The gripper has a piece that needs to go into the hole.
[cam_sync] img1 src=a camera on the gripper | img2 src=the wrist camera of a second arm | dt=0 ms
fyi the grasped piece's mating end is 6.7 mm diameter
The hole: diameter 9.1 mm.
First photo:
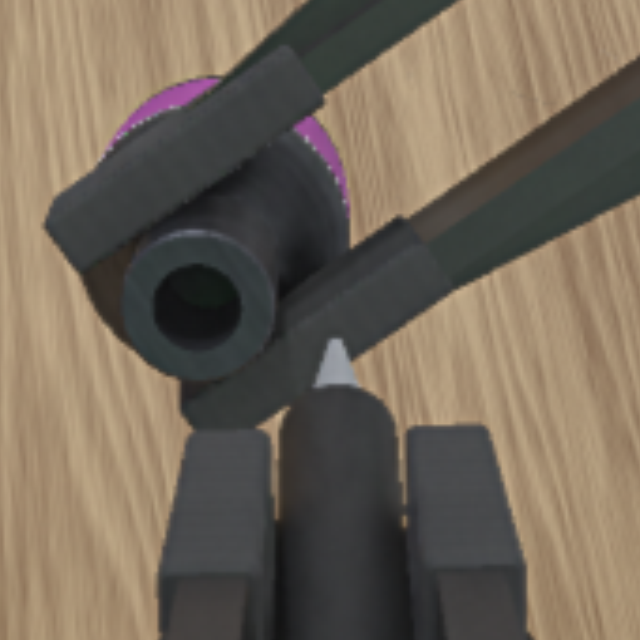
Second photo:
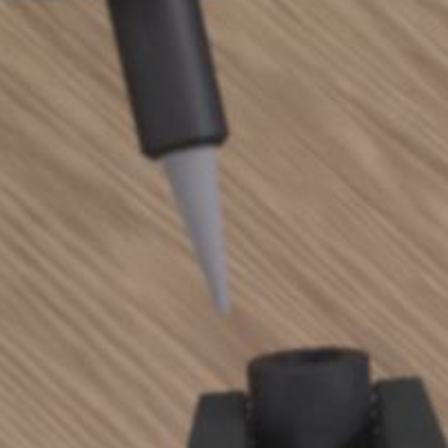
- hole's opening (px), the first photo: (197, 308)
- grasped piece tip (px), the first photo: (335, 344)
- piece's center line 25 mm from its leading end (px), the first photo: (338, 462)
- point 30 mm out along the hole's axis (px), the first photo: (176, 389)
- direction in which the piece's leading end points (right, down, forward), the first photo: [-0.02, -0.46, 0.89]
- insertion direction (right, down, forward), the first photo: [-0.01, -0.31, 0.95]
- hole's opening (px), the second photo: (307, 357)
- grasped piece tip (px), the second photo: (224, 314)
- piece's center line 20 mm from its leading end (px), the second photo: (186, 146)
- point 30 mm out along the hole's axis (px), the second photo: (288, 117)
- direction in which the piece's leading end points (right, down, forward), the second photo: [0.22, 0.97, 0.09]
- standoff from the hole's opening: 8 mm
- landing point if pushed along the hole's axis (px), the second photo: (230, 379)
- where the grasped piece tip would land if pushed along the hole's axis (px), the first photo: (335, 324)

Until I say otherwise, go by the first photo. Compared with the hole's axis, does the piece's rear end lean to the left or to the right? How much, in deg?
0°

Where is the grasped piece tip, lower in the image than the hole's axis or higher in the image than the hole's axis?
lower

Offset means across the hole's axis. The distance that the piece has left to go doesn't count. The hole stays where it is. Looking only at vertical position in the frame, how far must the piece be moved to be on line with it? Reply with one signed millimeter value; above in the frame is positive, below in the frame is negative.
+2 mm

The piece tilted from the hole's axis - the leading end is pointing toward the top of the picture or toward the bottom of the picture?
up

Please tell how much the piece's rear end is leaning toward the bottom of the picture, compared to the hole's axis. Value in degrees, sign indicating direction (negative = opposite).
10

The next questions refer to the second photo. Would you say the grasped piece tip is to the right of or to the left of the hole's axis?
left

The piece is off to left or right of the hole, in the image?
Left
